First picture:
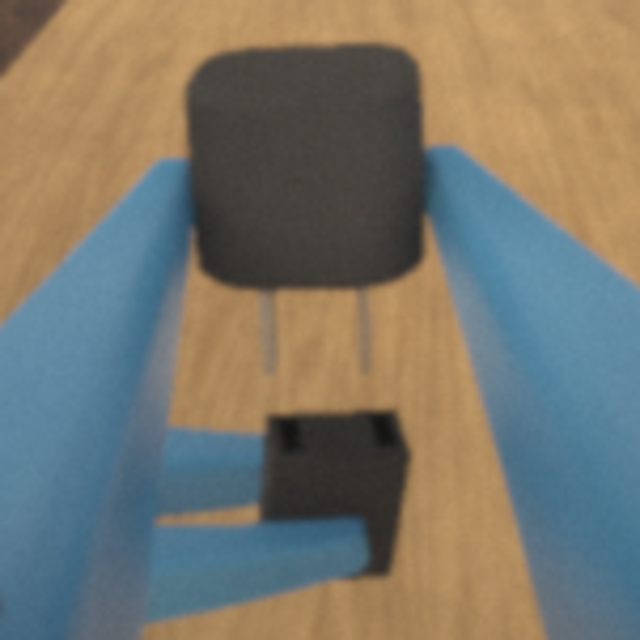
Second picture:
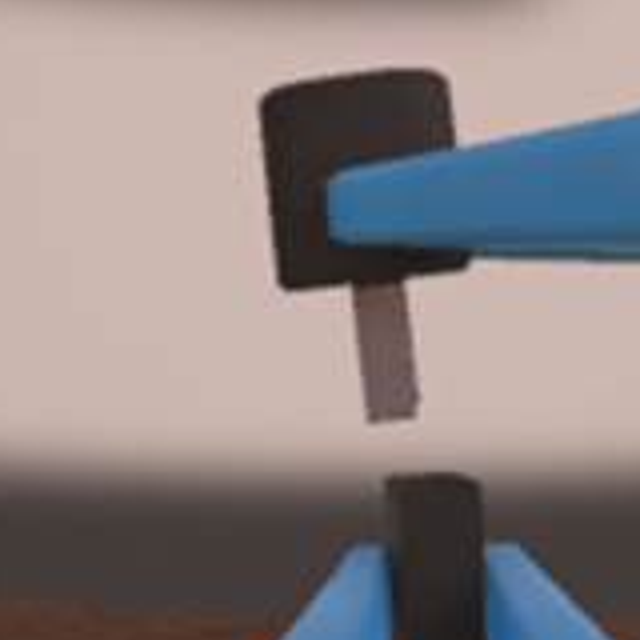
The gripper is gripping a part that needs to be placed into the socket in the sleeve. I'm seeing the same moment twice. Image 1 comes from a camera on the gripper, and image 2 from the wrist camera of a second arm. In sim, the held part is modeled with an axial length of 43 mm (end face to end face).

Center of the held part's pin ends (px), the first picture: [318, 363]
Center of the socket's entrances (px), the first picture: [337, 432]
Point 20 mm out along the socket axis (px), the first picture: [349, 316]
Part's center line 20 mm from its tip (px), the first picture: [312, 235]
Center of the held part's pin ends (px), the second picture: [395, 414]
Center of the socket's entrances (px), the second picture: [429, 478]
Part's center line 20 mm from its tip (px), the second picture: [376, 265]
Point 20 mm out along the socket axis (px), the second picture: [422, 332]
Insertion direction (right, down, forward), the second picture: [0.05, 0.97, -0.25]
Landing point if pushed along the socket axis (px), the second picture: [398, 482]
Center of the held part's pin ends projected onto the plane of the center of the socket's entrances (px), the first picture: [313, 413]

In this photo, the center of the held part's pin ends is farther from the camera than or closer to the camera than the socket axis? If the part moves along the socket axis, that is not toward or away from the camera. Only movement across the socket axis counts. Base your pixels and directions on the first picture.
Farther

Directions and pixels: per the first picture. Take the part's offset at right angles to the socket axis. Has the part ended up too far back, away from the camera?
Yes

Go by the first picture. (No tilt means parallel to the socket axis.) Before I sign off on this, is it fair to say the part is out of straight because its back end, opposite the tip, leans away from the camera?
Yes

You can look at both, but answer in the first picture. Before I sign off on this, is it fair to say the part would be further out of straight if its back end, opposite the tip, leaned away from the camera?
Yes

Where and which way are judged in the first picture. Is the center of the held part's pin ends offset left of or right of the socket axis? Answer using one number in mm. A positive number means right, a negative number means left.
-3.5

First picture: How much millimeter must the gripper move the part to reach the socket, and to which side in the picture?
3.5 mm to the right

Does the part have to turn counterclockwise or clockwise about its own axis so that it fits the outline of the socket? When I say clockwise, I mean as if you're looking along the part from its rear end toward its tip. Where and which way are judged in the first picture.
Counterclockwise

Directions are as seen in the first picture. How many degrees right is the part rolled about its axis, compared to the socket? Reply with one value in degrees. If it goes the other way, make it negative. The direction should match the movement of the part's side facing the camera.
-10

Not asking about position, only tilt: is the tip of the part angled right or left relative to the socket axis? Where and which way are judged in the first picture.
Right

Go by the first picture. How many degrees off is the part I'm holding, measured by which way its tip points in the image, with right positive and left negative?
7°

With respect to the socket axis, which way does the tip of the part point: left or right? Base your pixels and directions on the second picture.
Right
